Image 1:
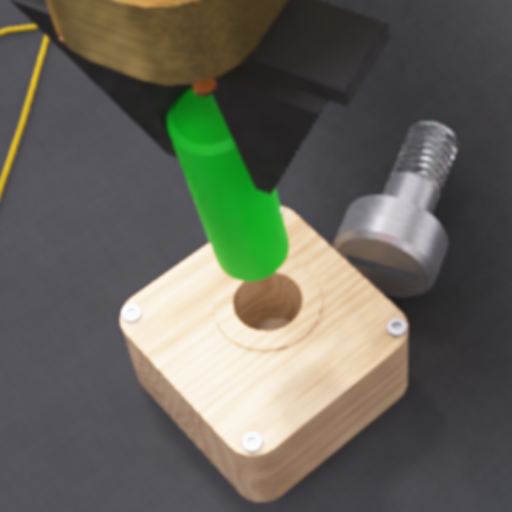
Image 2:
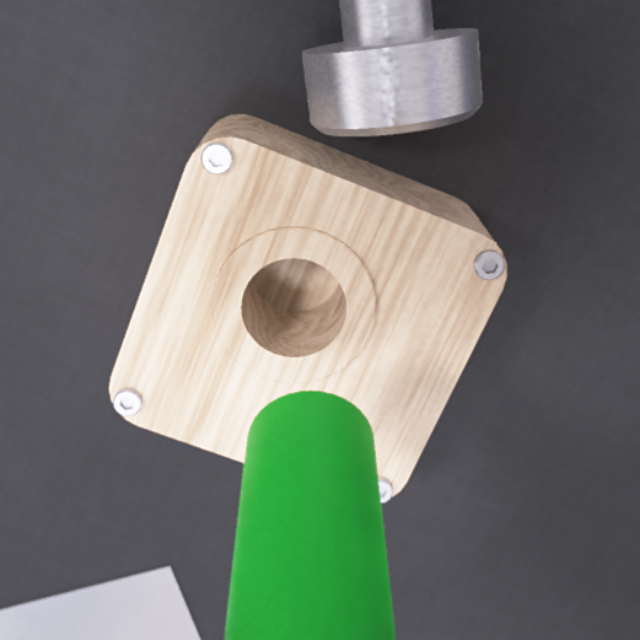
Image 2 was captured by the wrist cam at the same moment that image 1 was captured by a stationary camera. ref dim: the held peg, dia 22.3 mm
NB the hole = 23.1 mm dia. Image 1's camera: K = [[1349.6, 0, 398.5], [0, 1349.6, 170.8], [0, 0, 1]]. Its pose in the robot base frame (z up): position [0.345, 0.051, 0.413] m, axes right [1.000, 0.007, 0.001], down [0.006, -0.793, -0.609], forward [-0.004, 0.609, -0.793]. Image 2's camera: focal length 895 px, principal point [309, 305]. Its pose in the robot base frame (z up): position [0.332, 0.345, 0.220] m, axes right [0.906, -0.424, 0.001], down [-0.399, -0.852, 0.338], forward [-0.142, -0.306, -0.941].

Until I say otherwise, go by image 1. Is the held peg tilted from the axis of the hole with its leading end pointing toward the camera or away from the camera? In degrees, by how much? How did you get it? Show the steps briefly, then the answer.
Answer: Leading end at [253, 250]
50 mm back along its center line: [225, 162]
If it were straight, that would be at [237, 146]
The difference has a component of 13.8 px toward the camera
At about 2.92 px/mm, that's 13.8 / 2.92 = 4.7 mm
Its back end leans asin(4.7 / 50) = 5° that way, so its leading end points away from the camera
Answer: Away, 5°

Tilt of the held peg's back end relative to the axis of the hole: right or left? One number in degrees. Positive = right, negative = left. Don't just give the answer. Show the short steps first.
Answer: Leading end at [253, 250]
50 mm back along its center line: [225, 162]
If it were straight, that would be at [237, 146]
The difference has a component of 14.0 px left
At about 3.76 px/mm, that's 14.0 / 3.76 = 3.7 mm
Its back end leans asin(3.7 / 50) = 4° that way, so its leading end points right
Answer: -4

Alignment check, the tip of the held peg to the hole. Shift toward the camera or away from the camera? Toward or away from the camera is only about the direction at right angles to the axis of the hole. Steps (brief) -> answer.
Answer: Image 1: leading end at [253, 250], hole at [267, 301]
Image 2: leading end at [310, 438], hole at [293, 308]
Let g be the gap along the axis, d the offset away from image 1's camera, and s the offset to the right in image 1
s ≈ -2.2 mm
In image 1 it looks 15.4 mm out along the axis: 0.54 g + 0.84 d = 15.4
In image 2 it looks 22.7 mm out along the axis: 0.34 g - 0.73 d - 0.59 s = 22.7
Solving: g = 43.0 mm, d = -9.3 mm
Answer: Away

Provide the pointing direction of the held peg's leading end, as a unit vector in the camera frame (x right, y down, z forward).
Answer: [0.06, 0.52, 0.85]

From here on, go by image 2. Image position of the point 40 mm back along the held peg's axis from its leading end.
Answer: [310, 608]

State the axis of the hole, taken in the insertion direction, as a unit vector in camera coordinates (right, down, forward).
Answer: [0.00, -0.34, 0.94]

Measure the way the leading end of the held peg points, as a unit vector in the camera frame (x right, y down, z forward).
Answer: [0.00, -0.45, 0.89]

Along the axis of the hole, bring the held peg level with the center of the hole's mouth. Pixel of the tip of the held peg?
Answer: [310, 345]

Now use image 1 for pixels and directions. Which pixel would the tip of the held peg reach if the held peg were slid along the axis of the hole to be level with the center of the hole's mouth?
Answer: [264, 325]
